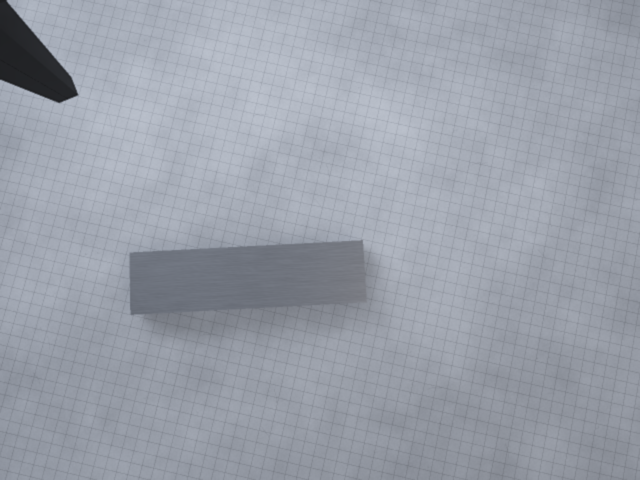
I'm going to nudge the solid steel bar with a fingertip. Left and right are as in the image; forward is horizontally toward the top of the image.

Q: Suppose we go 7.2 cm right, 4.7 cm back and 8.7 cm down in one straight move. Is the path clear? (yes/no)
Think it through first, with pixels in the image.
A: Path of the gripper's tip: (66, 91) to (232, 205)
Height above the table: 9.4 cm to 0.7 cm
Nothing is in the way.
Answer: yes
